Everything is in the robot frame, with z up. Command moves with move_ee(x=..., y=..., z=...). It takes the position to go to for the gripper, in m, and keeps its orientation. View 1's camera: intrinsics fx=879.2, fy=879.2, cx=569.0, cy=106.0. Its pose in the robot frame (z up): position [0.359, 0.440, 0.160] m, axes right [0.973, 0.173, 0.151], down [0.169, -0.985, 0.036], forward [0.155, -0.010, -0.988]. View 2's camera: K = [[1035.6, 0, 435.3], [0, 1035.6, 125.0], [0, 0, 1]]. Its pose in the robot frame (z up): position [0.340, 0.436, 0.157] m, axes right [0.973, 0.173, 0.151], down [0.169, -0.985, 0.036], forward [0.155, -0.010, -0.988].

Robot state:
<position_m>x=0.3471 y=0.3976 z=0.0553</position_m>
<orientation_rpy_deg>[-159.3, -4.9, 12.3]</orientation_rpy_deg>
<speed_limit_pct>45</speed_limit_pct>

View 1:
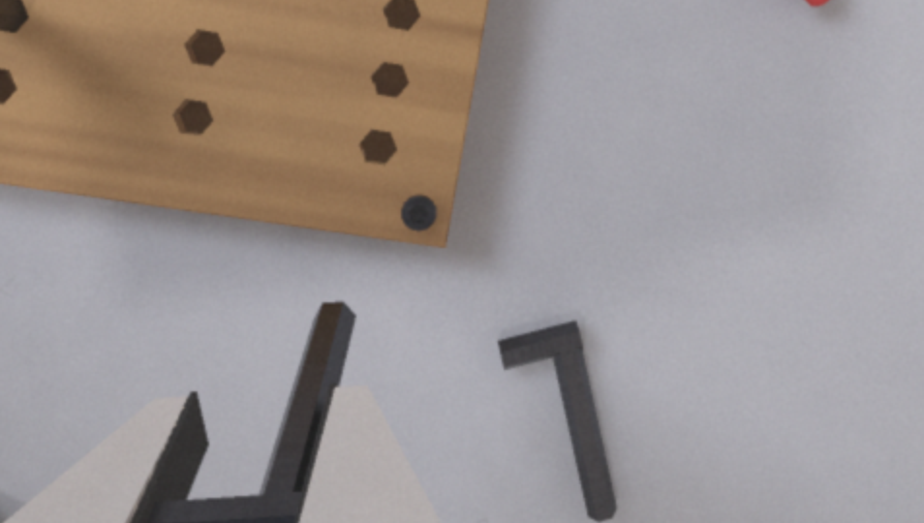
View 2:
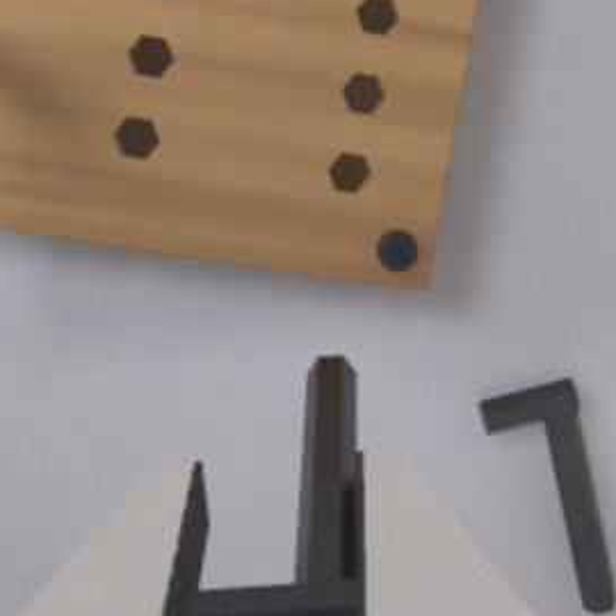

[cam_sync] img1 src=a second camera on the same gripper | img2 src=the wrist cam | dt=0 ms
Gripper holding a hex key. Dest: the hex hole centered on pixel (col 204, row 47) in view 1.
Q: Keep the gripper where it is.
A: move_ee(x=0.3471, y=0.3976, z=0.0553)
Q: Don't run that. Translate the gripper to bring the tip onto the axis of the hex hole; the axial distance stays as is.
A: move_ee(x=0.3178, y=0.4300, z=0.0553)
